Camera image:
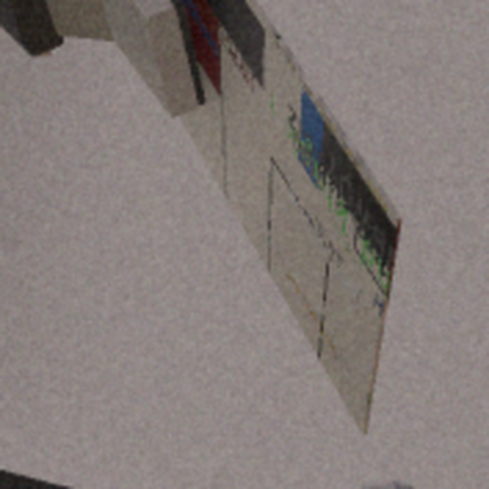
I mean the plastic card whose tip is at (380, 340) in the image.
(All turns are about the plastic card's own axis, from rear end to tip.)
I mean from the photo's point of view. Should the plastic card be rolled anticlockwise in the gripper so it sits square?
yes

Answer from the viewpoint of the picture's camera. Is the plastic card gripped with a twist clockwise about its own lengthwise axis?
yes
